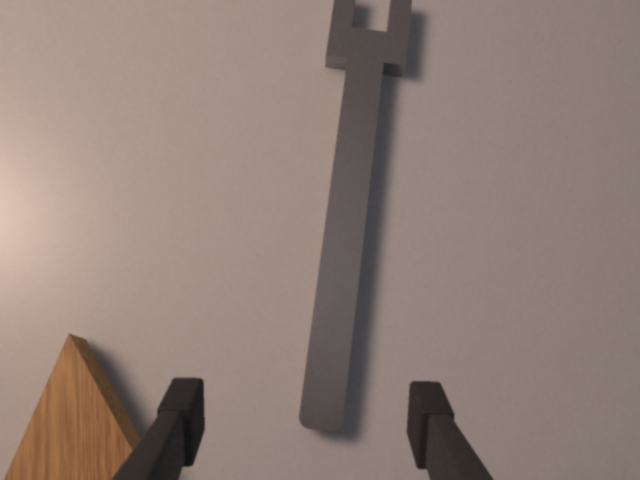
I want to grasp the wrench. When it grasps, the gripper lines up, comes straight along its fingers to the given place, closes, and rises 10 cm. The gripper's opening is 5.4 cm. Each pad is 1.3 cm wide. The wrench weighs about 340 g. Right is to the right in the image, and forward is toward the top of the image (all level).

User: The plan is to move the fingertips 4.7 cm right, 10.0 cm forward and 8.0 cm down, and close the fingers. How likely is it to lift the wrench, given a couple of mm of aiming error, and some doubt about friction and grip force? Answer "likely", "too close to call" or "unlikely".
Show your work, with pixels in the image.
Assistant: Open fingertips: [351, 173] and [471, 176]
Their height above the table: 1.1 cm
Way in: a finger hits the wrench at [348, 191].
Answer: unlikely
